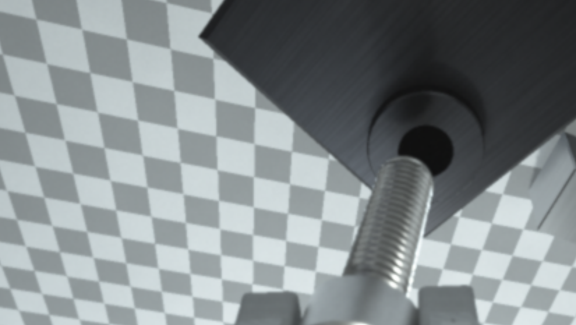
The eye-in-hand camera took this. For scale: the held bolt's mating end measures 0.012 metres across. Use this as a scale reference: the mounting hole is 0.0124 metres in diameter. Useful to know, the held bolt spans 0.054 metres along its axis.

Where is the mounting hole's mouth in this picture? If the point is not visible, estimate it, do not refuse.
x=425, y=152

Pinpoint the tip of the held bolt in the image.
x=405, y=181

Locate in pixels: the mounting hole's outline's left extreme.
x=397, y=151

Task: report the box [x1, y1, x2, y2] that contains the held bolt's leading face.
[378, 155, 433, 205]

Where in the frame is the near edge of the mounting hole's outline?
x=426, y=124

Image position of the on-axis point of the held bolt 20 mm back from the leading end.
x=389, y=238

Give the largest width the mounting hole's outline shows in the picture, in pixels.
56 px

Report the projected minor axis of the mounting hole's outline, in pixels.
53 px

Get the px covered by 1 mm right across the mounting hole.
4.6

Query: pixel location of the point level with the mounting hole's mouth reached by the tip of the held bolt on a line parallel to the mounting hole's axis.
x=406, y=156

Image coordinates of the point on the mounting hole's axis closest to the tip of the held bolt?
x=425, y=176

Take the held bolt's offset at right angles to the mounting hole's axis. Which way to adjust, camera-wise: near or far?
Near.

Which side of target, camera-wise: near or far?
Far.

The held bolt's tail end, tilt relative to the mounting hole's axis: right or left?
left

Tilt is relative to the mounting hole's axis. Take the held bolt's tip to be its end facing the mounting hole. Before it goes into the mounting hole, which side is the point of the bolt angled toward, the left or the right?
It's angled toward the right.
